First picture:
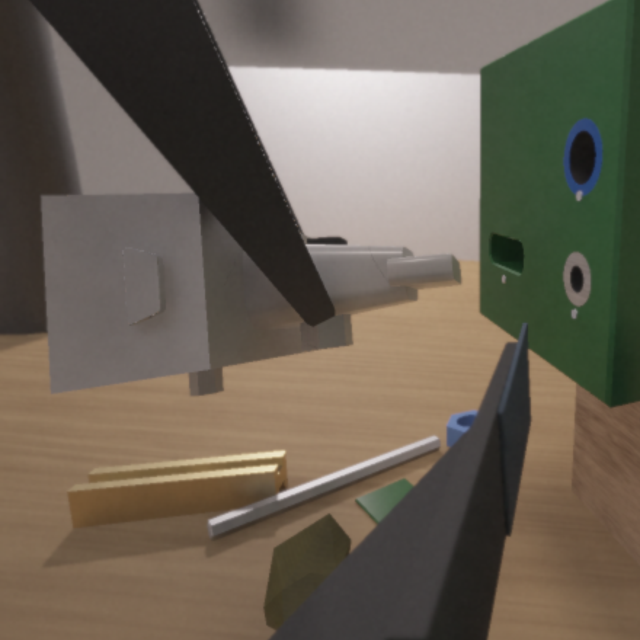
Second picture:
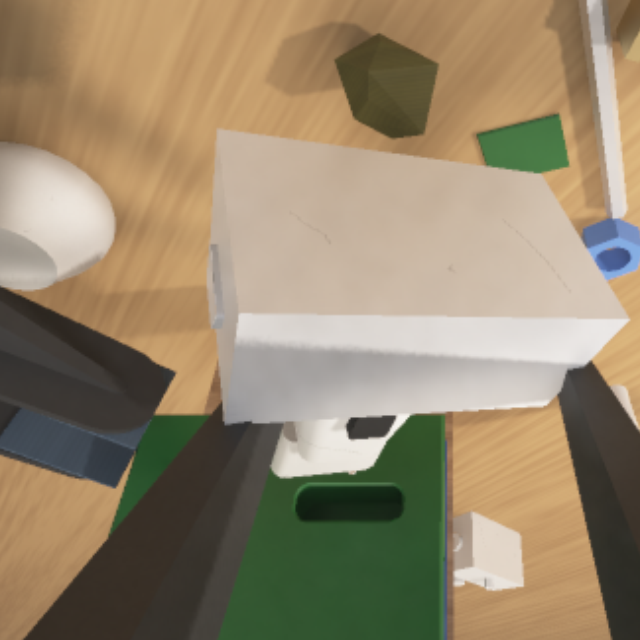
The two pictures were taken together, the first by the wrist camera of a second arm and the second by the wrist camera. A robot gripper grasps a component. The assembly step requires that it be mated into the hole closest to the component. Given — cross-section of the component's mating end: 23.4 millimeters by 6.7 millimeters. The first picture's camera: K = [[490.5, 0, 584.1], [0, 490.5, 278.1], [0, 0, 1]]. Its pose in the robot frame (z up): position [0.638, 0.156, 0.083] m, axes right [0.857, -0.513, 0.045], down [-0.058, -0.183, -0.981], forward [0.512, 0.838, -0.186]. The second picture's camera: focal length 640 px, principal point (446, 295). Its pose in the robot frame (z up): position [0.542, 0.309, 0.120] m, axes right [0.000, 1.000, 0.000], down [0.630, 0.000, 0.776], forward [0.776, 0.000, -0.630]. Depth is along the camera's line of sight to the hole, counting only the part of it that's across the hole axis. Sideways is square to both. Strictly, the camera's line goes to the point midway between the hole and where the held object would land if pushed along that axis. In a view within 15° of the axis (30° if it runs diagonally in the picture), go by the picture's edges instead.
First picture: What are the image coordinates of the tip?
(457, 270)
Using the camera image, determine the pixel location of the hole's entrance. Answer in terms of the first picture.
(504, 252)
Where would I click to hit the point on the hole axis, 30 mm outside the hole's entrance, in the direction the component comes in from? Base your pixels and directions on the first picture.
(392, 256)
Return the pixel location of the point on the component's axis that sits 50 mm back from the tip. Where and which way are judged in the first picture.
(248, 290)
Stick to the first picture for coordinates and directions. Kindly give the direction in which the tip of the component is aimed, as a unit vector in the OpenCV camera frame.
[0.98, -0.10, 0.16]
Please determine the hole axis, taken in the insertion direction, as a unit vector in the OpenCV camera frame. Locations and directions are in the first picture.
[0.86, -0.06, 0.51]
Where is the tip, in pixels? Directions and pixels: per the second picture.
(323, 460)
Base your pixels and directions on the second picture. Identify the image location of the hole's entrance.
(349, 501)
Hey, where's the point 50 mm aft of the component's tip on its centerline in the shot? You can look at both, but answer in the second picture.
(389, 311)
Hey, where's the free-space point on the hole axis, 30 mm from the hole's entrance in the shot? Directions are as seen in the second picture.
(331, 444)
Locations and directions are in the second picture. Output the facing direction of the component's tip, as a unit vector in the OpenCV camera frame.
[-0.35, 0.67, 0.65]
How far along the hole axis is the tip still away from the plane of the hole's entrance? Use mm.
15 mm
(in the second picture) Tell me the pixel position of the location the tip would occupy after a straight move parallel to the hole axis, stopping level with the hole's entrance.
(332, 487)
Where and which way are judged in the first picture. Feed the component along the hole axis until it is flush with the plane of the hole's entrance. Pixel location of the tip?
(510, 267)
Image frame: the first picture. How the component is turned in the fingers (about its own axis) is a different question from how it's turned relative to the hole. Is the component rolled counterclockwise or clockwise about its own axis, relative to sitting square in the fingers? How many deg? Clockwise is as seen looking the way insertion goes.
counterclockwise, 18°
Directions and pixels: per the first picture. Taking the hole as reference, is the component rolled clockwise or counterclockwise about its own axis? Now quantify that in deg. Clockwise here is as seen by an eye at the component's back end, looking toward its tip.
counterclockwise, 17°
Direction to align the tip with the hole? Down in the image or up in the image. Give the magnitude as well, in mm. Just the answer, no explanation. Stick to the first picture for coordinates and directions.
up, 4 mm
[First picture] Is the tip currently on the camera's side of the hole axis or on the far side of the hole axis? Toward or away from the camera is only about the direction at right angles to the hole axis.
camera's side
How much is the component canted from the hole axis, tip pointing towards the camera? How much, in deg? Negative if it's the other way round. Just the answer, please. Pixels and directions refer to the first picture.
22
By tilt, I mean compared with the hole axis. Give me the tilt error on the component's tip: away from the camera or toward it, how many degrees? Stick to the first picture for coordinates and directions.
Toward the camera, 22°
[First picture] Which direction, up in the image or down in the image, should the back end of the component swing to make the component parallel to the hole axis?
up
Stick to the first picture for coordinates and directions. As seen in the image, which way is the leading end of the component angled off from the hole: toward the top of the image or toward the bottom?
top
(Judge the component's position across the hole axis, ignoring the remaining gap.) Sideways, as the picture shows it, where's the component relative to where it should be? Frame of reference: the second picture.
Too far left
